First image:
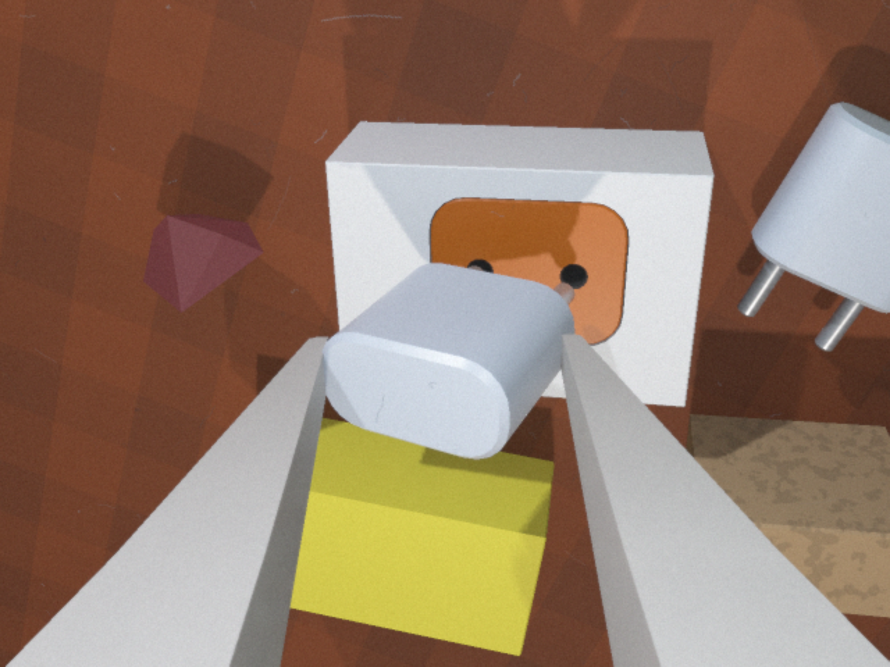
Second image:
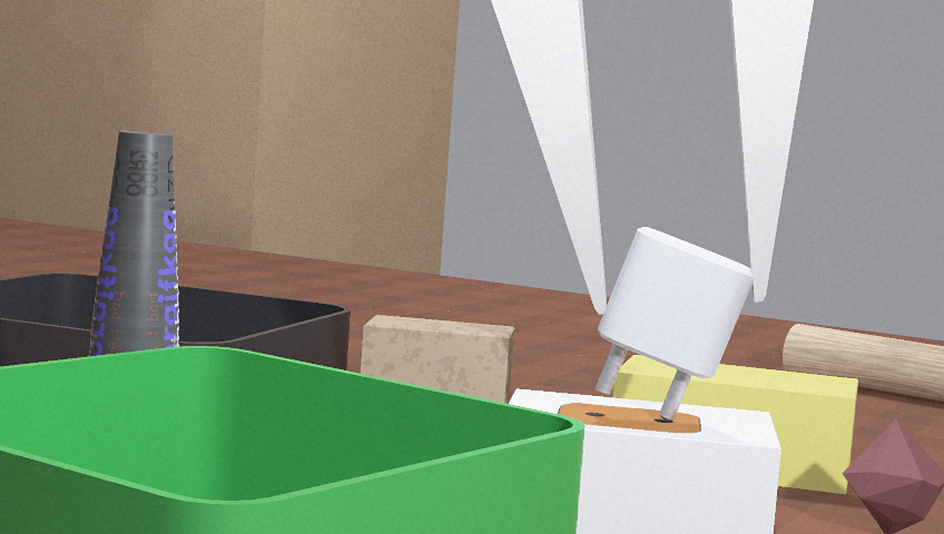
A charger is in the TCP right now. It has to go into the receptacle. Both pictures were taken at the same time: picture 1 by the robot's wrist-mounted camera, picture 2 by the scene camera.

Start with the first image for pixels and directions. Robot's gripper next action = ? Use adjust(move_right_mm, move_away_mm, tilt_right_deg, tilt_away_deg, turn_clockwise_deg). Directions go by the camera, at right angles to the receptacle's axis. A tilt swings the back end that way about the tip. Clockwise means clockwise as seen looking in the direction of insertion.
adjust(0.8, -0.7, 17, -3, 0)
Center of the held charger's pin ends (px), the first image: (520, 283)
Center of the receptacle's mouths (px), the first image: (526, 274)
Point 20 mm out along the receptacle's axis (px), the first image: (516, 319)
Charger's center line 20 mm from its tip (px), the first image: (478, 326)
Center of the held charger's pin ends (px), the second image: (633, 405)
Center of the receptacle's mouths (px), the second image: (629, 417)
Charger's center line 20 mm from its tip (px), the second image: (660, 339)
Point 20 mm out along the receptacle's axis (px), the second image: (635, 346)
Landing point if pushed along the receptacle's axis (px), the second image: (632, 417)
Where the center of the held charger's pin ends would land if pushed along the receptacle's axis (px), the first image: (521, 276)
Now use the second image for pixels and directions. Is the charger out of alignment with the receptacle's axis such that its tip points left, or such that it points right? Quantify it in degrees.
17° left
